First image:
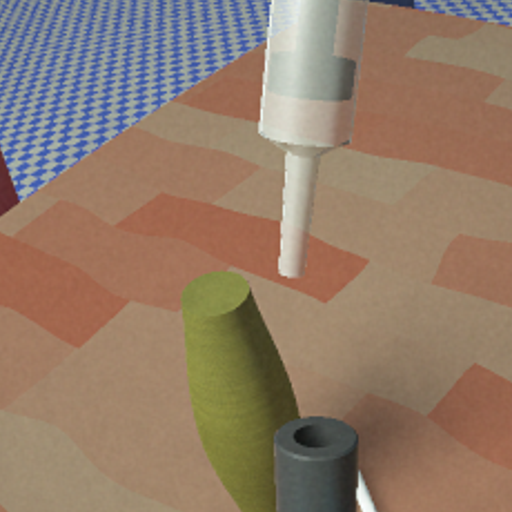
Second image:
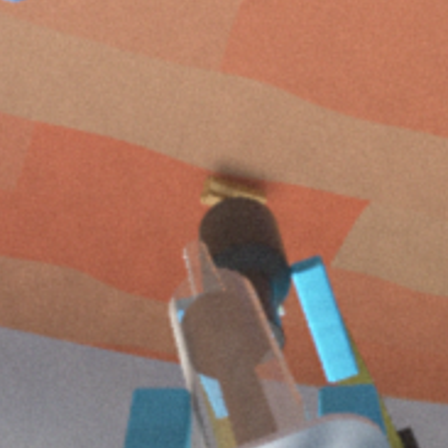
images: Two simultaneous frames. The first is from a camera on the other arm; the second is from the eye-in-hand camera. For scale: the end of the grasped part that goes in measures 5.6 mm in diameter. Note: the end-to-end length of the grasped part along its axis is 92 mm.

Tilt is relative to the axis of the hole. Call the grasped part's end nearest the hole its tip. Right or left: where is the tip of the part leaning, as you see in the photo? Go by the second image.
left

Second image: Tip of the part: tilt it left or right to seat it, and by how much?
Right by 5.9°

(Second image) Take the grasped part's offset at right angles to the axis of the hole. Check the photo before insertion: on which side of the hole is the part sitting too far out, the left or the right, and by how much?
The left, 10.6 mm

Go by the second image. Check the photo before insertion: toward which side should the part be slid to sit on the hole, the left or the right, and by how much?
The right, 10.6 mm

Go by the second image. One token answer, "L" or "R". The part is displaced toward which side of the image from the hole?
L

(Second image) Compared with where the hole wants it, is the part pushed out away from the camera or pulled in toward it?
Pulled in
